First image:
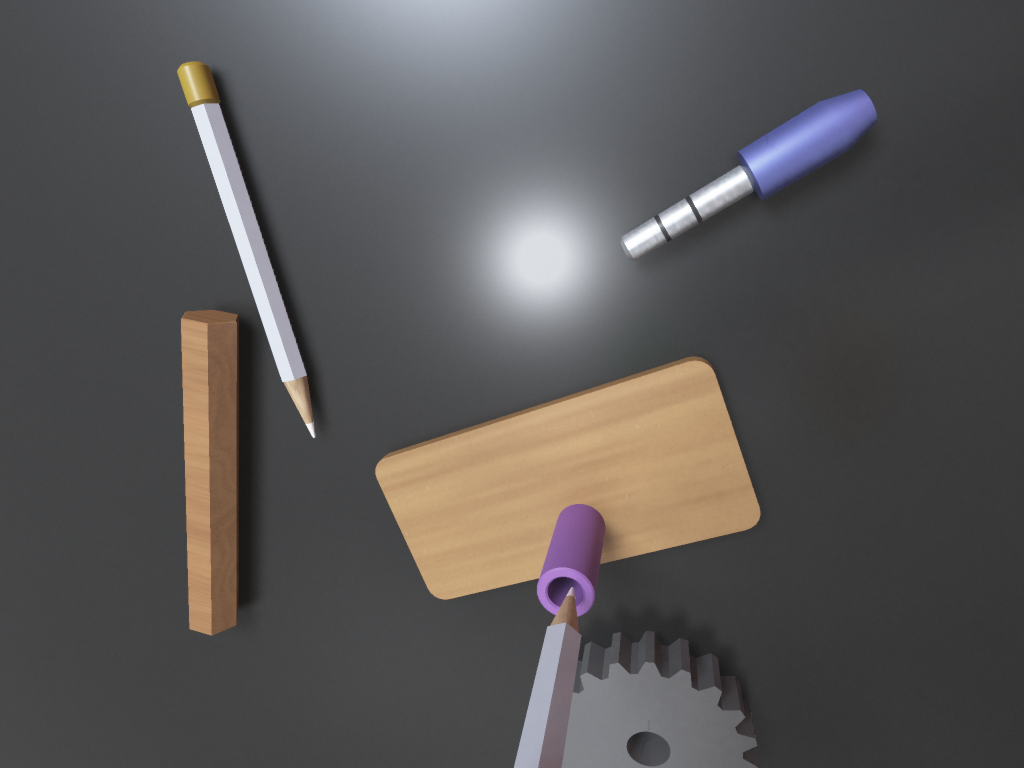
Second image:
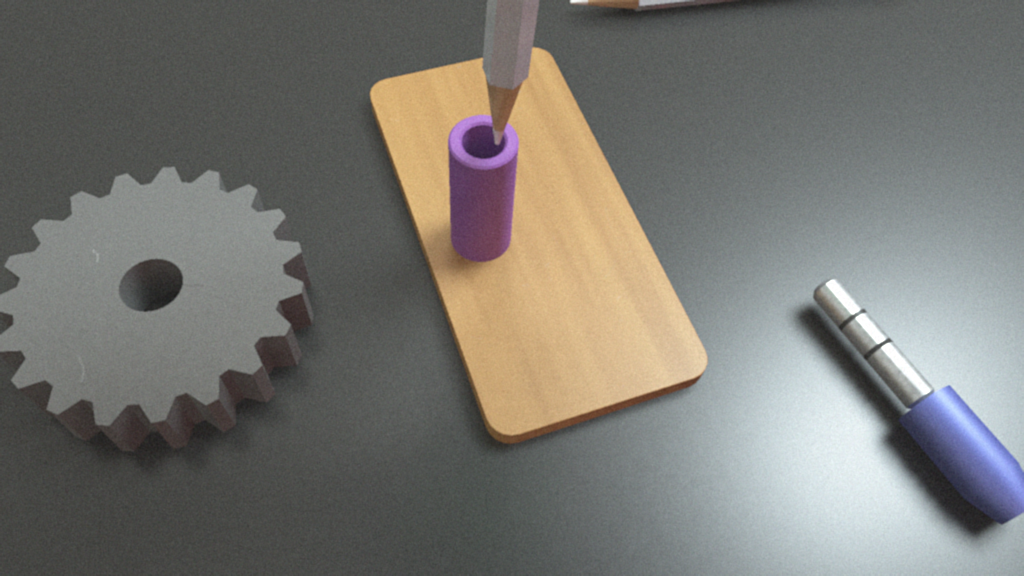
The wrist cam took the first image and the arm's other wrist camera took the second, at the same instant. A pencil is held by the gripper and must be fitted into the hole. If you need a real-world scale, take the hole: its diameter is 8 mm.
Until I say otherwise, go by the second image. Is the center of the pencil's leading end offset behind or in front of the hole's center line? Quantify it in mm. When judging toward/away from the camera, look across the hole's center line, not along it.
In front, 2 mm
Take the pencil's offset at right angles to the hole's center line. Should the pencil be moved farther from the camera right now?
Yes
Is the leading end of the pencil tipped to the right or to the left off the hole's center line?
Left
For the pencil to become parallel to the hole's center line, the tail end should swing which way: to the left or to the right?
Left
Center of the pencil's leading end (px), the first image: (572, 588)
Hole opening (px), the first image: (565, 594)
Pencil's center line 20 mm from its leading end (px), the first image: (561, 647)
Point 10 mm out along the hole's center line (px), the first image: (558, 622)
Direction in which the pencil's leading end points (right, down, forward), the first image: [0.19, -0.25, 0.95]
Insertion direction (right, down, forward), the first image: [0.21, -0.29, 0.93]
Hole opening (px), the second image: (483, 140)
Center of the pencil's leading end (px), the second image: (497, 143)
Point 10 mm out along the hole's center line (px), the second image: (484, 101)
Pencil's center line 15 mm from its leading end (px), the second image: (503, 84)
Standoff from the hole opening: 1 mm
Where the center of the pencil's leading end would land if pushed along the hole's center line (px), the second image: (497, 148)
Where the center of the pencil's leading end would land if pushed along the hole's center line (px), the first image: (573, 585)
